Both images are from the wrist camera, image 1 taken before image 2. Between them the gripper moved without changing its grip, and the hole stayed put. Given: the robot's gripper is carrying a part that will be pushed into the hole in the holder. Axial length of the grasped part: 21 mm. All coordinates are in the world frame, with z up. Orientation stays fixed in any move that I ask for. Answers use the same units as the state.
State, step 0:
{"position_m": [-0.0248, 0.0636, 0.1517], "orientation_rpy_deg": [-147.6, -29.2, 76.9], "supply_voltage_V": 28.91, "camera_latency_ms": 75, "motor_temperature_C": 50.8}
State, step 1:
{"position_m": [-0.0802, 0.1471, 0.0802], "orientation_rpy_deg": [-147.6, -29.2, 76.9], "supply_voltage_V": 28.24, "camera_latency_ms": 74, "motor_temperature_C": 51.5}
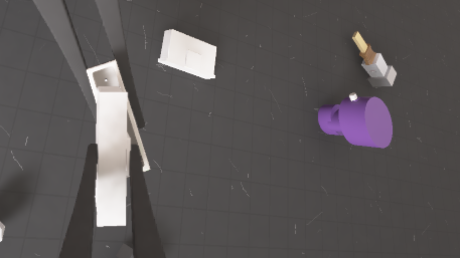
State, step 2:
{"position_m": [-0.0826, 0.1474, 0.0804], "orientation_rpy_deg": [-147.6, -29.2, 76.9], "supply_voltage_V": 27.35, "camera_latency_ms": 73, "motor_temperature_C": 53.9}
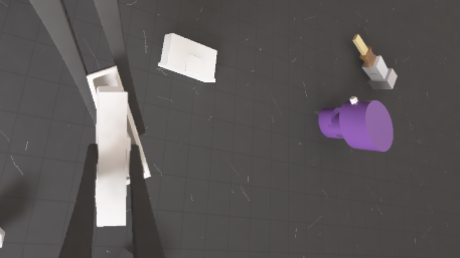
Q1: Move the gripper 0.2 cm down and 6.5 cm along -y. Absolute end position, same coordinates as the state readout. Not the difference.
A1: [-0.0826, 0.0824, 0.0784]

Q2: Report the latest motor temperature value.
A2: 53.9 C
